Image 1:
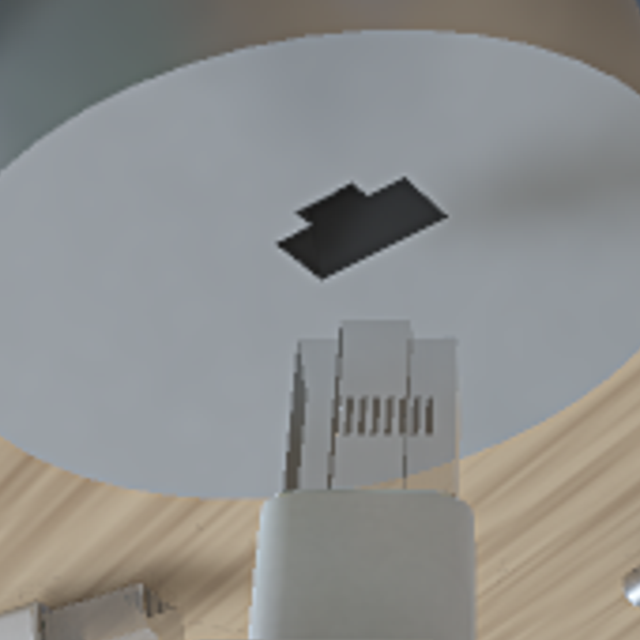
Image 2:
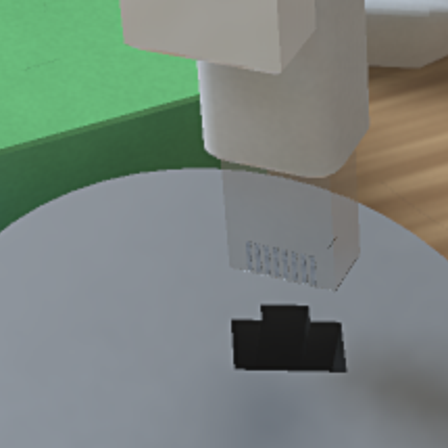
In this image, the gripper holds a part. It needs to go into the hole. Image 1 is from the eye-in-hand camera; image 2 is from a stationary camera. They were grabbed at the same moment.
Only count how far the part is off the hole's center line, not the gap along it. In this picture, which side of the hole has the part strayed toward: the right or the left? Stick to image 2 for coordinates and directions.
It has strayed toward the left.
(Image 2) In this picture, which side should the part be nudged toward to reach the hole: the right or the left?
It should be nudged toward the right.
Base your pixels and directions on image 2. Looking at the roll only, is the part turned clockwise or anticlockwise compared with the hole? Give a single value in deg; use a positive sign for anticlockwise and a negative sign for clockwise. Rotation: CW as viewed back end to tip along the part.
-28
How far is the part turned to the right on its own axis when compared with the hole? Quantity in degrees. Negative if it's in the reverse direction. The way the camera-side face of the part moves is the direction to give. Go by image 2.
-28
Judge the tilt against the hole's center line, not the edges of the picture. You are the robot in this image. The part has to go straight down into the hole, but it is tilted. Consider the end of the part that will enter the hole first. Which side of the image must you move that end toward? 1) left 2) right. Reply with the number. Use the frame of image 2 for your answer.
1
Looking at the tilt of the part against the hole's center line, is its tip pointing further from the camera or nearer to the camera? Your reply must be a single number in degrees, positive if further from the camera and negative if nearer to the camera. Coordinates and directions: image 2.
-10
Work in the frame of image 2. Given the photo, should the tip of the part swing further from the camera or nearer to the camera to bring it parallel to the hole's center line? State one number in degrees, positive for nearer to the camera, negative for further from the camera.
-10
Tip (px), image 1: (380, 364)
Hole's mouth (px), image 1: (361, 230)
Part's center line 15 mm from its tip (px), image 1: (370, 534)
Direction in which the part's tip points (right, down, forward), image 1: [0.04, -0.70, 0.72]
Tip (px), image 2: (294, 262)
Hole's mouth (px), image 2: (288, 345)
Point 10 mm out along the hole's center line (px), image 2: (298, 282)
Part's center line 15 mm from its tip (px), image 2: (287, 139)
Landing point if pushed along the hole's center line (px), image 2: (282, 341)
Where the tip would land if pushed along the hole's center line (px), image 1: (352, 230)
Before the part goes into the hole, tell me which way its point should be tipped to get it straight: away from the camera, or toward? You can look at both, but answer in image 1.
Toward
